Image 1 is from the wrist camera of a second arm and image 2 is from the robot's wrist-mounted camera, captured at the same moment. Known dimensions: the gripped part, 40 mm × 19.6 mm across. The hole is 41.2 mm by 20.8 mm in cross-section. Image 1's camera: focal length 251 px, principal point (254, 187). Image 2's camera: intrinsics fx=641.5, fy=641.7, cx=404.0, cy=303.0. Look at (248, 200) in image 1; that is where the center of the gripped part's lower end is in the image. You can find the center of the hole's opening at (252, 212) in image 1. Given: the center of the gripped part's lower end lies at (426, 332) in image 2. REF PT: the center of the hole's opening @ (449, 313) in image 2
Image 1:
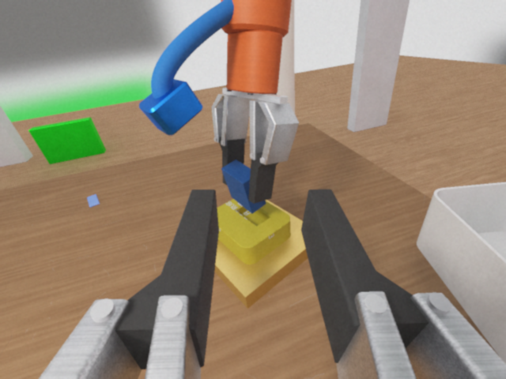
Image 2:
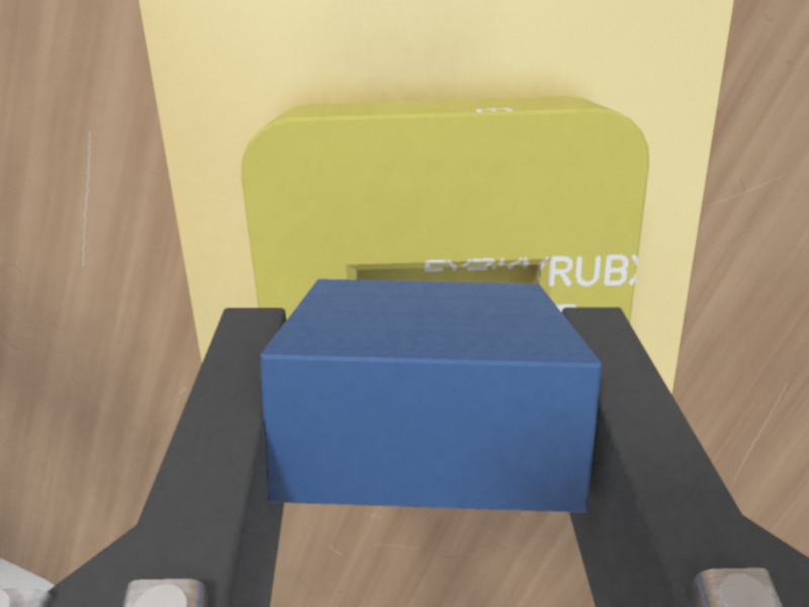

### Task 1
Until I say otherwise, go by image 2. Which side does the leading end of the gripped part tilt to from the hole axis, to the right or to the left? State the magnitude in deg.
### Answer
right, 1°
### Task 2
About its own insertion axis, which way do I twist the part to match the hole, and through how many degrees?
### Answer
Counterclockwise, through 3 degrees.
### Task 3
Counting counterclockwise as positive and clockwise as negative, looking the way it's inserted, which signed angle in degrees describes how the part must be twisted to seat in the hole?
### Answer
3°
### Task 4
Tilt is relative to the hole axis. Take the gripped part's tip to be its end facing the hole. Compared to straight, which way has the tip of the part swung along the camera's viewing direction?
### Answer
Away from the camera
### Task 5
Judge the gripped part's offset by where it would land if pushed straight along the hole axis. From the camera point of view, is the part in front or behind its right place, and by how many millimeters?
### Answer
In front, 8.1 mm
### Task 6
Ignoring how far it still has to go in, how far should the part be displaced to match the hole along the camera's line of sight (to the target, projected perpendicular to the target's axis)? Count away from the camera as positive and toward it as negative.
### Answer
+8.1 mm
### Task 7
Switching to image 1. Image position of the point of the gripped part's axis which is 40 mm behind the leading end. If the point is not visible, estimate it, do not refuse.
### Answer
(239, 172)
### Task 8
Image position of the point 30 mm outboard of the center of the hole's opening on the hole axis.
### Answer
(249, 192)
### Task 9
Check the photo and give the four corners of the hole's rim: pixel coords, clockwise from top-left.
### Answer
(235, 209), (248, 201), (270, 216), (256, 224)
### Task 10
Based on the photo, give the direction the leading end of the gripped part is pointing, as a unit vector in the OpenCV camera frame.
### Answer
[0.20, 0.74, 0.64]
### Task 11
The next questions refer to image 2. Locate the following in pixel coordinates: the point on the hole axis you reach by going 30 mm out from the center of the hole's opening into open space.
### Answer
(460, 380)
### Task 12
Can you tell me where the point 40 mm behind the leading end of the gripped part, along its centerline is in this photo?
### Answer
(427, 427)
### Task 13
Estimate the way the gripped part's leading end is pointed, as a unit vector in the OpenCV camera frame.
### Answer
[0.03, -0.25, 0.97]
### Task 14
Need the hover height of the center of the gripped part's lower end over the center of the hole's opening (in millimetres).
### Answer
25.0 mm
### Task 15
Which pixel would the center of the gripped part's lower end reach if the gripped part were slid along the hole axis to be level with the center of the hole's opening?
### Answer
(422, 283)
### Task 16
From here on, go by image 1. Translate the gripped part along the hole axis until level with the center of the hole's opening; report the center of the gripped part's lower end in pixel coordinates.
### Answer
(250, 217)
